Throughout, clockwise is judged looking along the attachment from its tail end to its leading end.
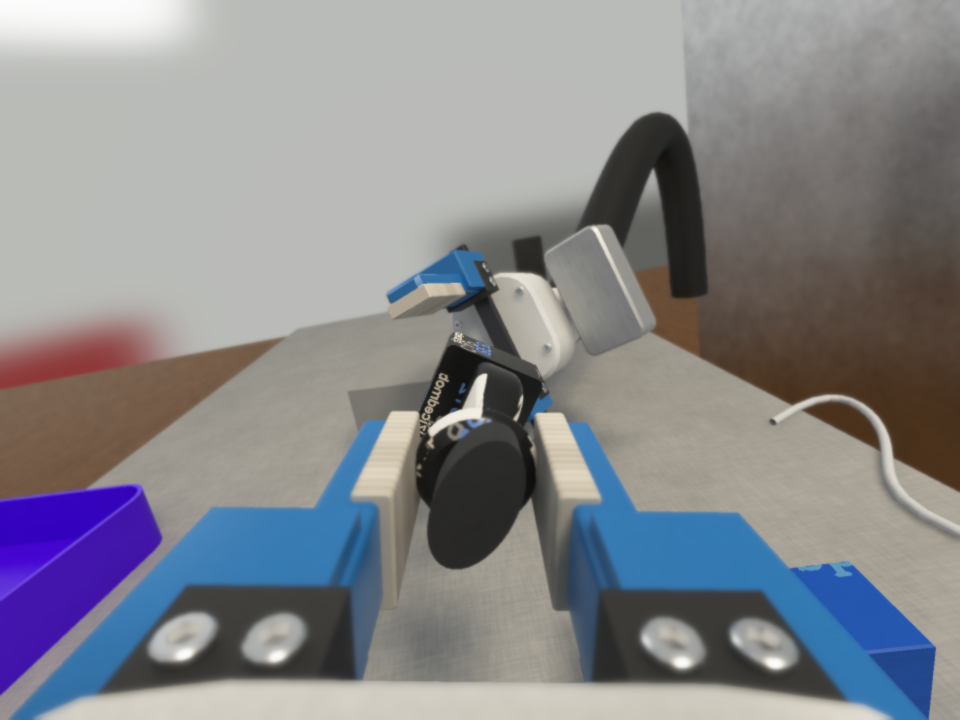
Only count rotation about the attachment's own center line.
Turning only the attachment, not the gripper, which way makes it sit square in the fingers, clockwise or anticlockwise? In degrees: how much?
anticlockwise, 23°

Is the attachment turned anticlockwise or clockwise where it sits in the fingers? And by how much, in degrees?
clockwise, 23°
